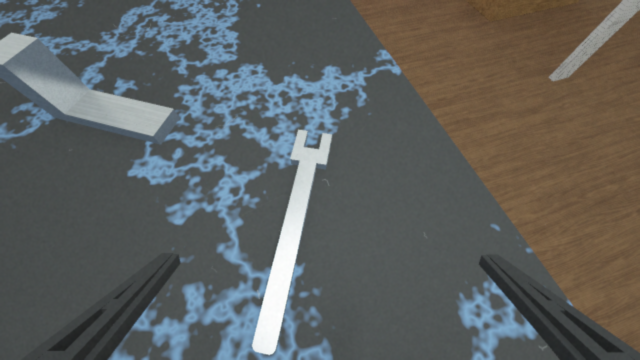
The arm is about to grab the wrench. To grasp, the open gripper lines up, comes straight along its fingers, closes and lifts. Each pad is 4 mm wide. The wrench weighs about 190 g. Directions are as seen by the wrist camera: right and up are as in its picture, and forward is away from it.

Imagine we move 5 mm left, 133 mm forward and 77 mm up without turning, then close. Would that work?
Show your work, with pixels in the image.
Open fingertips: (258, 124) and (378, 125)
Their height above the table: 21 mm
Way in: clear.
Between the pads: nothing. They close 14 mm to the side of it.
Answer: No

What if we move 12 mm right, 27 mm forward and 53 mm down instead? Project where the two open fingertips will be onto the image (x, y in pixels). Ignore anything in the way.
(240, 353) and (468, 354)

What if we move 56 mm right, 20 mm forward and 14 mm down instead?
(334, 277) and (579, 278)

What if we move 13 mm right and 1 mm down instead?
(215, 260) and (514, 261)
